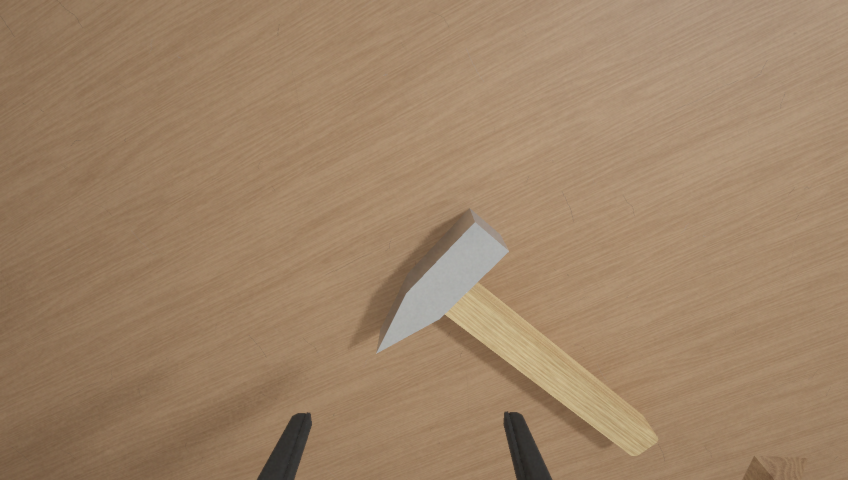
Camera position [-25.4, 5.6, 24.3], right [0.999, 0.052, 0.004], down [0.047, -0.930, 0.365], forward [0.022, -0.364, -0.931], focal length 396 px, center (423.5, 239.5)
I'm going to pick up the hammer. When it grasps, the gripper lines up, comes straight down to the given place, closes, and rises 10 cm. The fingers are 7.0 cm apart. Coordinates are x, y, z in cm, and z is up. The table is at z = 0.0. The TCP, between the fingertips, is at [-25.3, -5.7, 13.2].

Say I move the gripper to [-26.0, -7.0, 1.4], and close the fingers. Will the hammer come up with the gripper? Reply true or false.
false

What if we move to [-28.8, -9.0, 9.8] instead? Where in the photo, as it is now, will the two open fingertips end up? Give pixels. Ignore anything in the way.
[260, 411] and [408, 410]
